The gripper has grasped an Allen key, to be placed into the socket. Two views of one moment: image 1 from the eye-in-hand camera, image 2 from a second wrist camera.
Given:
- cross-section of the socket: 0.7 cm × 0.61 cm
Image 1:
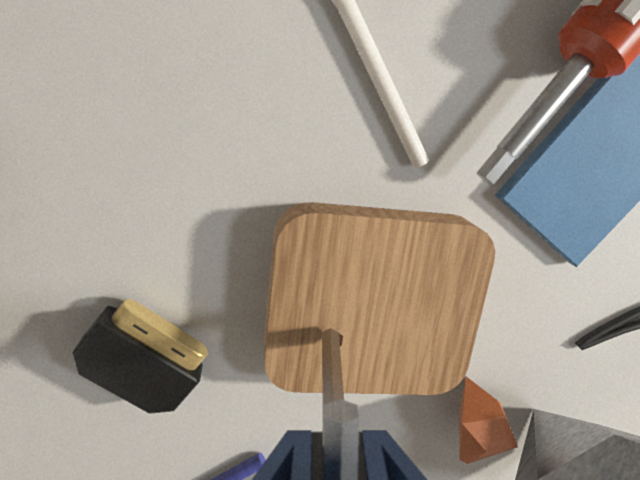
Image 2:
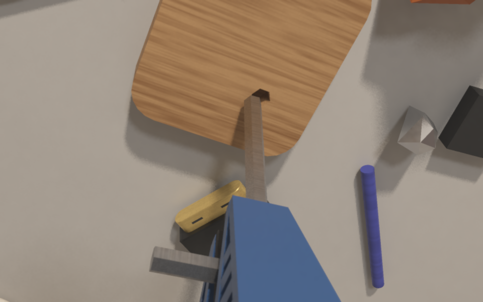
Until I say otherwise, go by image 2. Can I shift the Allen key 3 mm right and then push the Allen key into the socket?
No. Swing the Allen key's rear end 6° right and 6° closer to the camera, pivoting on its leading end. Roll it 7° clockwise, as seen from its rear end. Then make that move, and guide it straight in.
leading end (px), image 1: (330, 336)
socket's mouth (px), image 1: (333, 340)
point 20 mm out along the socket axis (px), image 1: (345, 376)
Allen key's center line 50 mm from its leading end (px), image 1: (335, 446)
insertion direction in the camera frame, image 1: [-0.14, -0.32, 0.94]
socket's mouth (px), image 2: (260, 97)
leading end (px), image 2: (252, 102)
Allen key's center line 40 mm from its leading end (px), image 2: (255, 183)
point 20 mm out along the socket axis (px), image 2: (268, 127)
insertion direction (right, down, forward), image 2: [-0.08, -0.54, 0.84]
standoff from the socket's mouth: 2 mm
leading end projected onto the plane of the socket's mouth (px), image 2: (252, 99)
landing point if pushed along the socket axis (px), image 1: (329, 333)
